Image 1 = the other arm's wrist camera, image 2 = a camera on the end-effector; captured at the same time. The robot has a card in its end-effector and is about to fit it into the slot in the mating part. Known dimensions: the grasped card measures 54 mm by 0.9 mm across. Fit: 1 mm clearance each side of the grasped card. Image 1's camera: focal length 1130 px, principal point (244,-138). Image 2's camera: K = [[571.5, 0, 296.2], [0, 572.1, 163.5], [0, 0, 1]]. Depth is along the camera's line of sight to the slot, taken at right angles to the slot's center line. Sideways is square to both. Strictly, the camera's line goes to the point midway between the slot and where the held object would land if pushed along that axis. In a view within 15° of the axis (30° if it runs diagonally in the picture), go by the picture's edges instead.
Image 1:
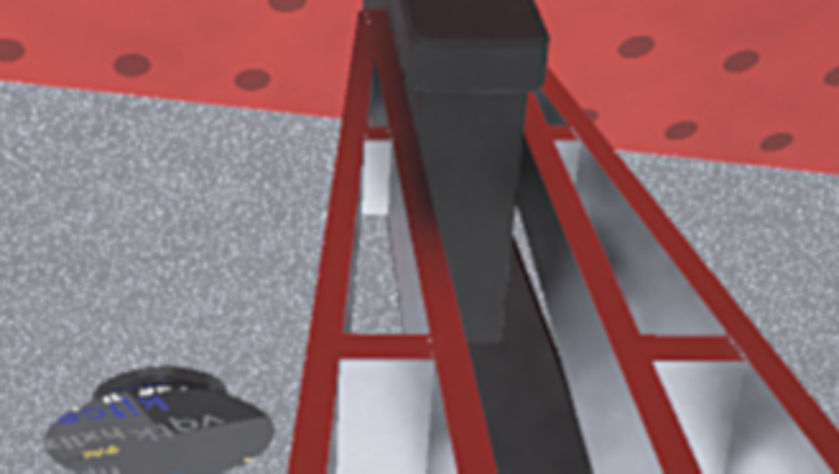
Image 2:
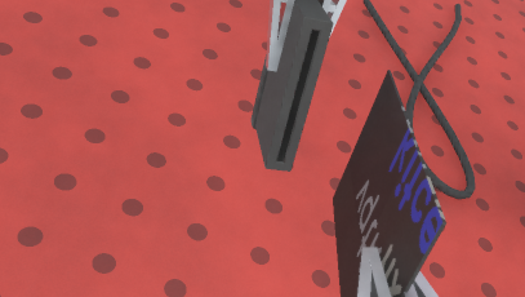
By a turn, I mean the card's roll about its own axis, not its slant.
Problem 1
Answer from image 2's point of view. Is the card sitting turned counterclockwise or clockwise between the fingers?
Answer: clockwise
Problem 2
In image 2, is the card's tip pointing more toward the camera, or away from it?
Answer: away
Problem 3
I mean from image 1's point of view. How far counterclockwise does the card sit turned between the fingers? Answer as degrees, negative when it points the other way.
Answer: 18
